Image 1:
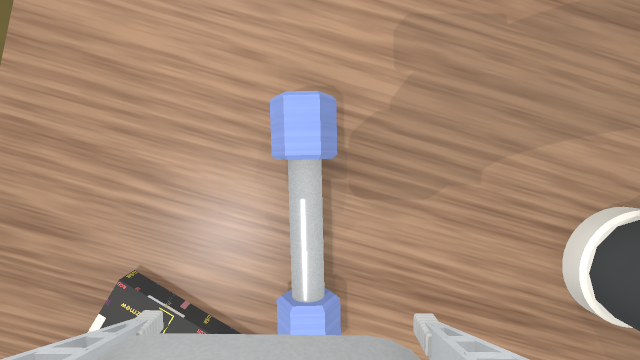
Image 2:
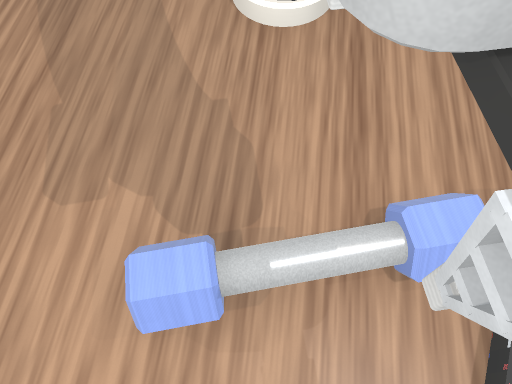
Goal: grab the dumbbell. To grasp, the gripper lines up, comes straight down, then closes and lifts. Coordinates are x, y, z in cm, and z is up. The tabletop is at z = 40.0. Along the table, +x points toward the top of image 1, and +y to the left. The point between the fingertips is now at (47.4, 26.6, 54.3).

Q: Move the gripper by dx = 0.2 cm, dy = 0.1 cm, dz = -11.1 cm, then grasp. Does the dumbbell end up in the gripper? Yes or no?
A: No

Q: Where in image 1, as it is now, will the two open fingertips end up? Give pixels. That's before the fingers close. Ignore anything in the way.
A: (239, 235) and (366, 237)

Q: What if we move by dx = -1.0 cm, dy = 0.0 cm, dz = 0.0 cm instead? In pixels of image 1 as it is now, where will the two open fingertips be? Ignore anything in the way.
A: (164, 348) and (412, 350)
